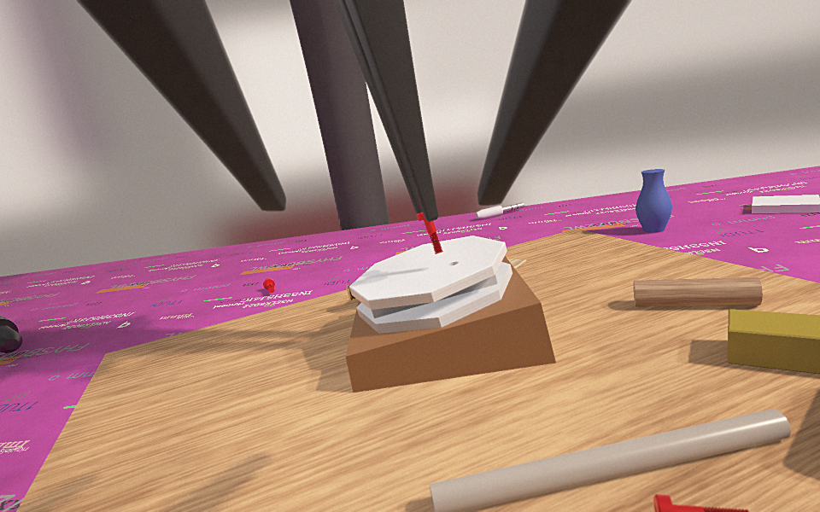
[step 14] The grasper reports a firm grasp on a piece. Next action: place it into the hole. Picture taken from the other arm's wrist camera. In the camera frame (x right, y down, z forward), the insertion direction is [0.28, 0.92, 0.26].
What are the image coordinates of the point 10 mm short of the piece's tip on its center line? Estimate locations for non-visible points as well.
[433, 234]
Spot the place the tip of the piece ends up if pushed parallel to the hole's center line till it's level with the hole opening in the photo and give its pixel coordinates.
[443, 266]
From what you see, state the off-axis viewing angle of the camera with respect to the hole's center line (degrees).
73°
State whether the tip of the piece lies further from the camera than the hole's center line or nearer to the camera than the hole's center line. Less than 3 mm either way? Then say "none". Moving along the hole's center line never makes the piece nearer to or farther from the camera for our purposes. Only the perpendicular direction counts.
none
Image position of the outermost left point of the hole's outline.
[448, 265]
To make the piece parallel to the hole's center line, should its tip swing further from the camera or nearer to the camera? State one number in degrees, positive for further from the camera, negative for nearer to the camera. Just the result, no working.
11
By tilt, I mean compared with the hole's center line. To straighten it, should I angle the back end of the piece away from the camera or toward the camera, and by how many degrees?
Toward the camera, 11 degrees
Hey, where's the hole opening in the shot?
[453, 263]
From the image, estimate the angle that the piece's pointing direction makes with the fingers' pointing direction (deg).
15°
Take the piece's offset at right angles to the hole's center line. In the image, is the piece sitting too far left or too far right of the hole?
Left
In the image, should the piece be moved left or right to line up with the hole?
Right
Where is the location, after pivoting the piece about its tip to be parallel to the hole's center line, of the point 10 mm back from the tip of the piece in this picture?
[434, 234]
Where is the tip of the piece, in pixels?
[439, 252]
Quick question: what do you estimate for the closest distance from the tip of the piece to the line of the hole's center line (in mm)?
5.5 mm
